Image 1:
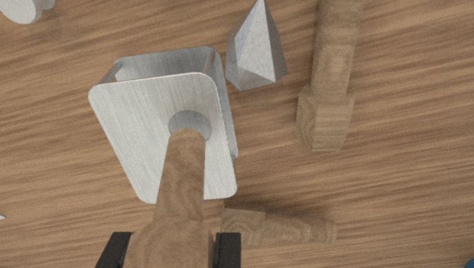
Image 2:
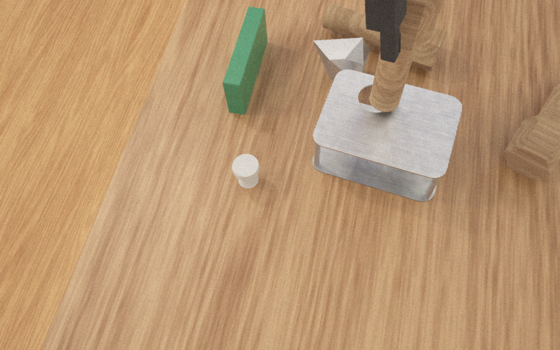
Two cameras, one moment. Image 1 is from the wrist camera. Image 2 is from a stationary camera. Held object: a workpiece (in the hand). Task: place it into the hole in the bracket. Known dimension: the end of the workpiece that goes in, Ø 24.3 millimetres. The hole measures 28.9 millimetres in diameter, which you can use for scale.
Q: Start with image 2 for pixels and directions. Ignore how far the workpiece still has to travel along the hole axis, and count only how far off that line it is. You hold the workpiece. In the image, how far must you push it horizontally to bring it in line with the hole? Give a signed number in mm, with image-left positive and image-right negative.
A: +7.5 mm
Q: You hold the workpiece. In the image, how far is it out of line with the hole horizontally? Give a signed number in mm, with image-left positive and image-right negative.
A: -7.5 mm
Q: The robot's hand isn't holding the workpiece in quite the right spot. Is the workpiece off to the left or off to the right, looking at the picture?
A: It's off to the right.
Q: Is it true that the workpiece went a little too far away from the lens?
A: No
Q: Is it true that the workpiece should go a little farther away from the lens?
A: Yes
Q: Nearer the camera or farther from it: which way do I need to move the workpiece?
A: Farther from it.
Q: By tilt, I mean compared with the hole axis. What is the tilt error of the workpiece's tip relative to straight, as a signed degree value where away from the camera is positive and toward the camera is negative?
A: -5°
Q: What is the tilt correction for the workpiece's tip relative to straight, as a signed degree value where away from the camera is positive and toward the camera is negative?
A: +5°
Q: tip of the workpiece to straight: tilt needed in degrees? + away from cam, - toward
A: +5°
